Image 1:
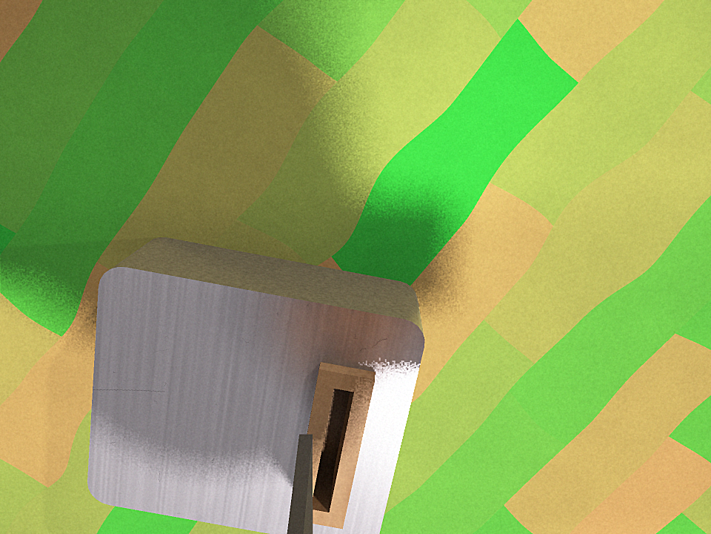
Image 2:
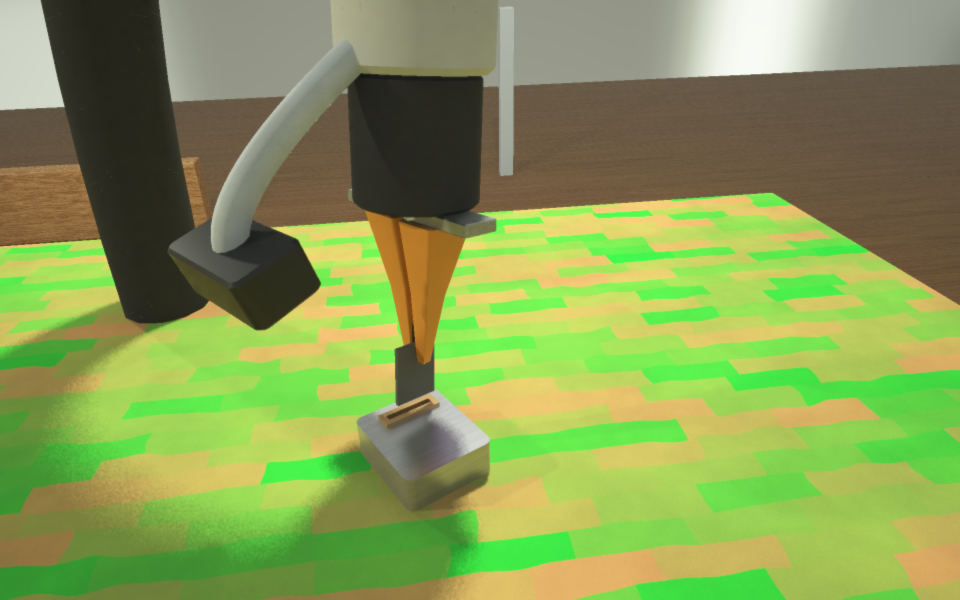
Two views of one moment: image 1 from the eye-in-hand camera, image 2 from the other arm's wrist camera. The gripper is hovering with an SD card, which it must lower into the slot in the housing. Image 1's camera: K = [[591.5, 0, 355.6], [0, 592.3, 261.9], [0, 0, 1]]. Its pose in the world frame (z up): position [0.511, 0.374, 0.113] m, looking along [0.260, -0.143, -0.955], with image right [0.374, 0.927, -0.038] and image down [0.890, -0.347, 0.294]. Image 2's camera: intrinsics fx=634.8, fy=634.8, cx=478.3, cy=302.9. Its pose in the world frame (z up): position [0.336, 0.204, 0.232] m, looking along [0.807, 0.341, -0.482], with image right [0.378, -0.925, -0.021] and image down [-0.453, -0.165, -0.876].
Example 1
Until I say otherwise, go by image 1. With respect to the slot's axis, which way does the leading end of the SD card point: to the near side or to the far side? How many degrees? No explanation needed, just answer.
Near side, 6°

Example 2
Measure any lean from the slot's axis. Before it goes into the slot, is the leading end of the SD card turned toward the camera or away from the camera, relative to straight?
toward

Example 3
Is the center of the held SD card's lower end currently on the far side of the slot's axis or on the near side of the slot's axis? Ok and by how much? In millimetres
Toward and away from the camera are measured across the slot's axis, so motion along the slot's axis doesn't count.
Far side, 2.5 mm

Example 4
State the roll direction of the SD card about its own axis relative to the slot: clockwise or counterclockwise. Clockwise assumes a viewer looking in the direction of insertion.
Counterclockwise

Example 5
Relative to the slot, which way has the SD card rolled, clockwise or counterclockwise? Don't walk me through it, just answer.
Counterclockwise

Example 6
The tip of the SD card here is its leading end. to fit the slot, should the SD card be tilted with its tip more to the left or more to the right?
right

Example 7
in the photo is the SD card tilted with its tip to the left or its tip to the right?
left
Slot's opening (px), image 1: x=331, y=452
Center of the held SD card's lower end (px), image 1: x=306, y=490
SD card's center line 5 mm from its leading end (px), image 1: x=304, y=514
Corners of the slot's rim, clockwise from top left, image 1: x=333, y=388, x=354, y=392, x=329, y=512, x=310, y=509
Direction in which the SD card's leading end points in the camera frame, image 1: [-0.01, -0.41, 0.91]
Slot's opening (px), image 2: x=409, y=408
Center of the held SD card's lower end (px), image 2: x=415, y=397
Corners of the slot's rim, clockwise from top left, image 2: x=386, y=416, x=428, y=398, x=431, y=401, x=389, y=419
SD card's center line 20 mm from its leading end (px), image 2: x=415, y=363
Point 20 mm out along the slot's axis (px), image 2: x=406, y=377
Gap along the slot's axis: 7.8 mm
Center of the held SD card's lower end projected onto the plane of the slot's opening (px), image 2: x=416, y=409
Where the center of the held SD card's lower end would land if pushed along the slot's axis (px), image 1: x=311, y=461
